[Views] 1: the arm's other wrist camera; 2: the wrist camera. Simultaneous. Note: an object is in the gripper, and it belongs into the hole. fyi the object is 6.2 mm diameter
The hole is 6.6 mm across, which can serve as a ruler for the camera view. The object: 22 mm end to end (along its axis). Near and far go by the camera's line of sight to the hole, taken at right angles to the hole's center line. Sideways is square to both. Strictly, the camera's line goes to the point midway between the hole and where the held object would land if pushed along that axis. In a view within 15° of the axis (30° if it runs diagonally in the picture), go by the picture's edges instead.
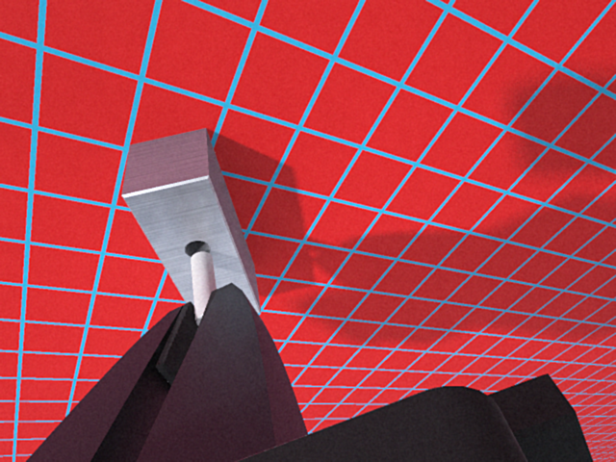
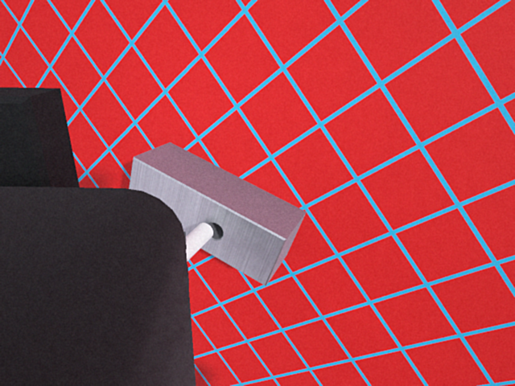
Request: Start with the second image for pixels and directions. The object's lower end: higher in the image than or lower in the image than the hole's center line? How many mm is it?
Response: Higher, 2.4 mm

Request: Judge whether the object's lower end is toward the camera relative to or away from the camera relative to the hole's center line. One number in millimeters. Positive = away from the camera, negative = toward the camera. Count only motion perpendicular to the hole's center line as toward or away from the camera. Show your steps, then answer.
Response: The second image: tip at (205, 230), hole at (214, 231)
The first image: tip at (201, 259), hole at (197, 249)
Let g be the gap along the axis, d the offset away from the second image's camera, and s the offset downward in the second image
s ≈ -2.4 mm
In the second image it looks 2.1 mm out along the axis: 0.67 g + 0.74 d + 0.01 s = 2.1
In the first image it looks 1.1 mm across the axis (right is positive): 0.99 d + 0.15 s = 1.1
Solving: g = 1.5 mm, d = 1.5 mm
So: 1.5

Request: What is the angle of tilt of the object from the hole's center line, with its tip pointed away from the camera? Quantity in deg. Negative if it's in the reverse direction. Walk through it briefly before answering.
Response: If it were straight, the object would be seen about 43° from end-on
It's seen about 45° from end-on
Its back end leans 45 - 43 = 2° away from the camera, so its tip points toward the camera
So: -2

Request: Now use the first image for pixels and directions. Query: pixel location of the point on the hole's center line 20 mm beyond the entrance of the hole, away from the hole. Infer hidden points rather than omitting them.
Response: (199, 306)

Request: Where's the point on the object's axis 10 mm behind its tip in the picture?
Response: (204, 285)

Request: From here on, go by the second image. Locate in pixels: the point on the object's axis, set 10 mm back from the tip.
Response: (190, 245)

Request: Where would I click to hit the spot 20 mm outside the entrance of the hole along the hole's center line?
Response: (182, 260)

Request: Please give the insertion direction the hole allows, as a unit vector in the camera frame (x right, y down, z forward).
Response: [0.41, -0.36, 0.84]

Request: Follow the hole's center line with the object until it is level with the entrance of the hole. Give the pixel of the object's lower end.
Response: (207, 228)

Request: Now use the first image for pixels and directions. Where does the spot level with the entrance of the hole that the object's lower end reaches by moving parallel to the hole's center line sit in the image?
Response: (201, 255)

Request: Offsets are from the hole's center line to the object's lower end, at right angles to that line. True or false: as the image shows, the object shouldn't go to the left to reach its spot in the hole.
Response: False

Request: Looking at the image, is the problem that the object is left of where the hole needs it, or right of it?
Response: It's right of it.
